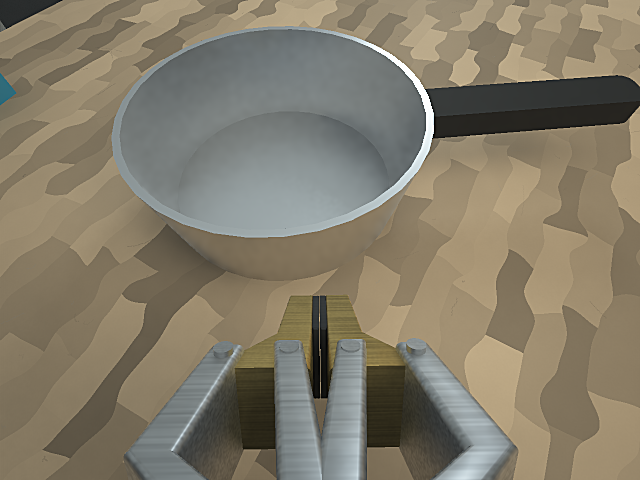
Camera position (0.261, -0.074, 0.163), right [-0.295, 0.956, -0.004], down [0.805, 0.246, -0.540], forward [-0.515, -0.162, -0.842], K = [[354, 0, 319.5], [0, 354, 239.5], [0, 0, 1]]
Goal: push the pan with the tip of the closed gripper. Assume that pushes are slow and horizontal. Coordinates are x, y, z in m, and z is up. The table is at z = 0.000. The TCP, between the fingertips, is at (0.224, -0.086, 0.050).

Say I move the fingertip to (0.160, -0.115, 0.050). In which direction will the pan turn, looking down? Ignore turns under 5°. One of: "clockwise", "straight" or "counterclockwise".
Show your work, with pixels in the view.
The push goes from (319, 327) to (297, 169).
In the view, it goes mostly up.
The center of mass is at (294, 158). Projected to the push's height, it's at (290, 113).
The push's line passes through the center of mass.
Pushing up, through the center of mass, slides it with almost no turn.
Answer: straight

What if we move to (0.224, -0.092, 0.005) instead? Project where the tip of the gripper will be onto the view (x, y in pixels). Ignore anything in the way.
(307, 357)

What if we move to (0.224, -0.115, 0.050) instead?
(238, 303)

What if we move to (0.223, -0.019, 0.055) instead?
(540, 382)

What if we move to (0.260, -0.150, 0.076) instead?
(23, 350)

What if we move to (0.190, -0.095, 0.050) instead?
(323, 237)

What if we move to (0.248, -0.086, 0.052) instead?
(295, 401)
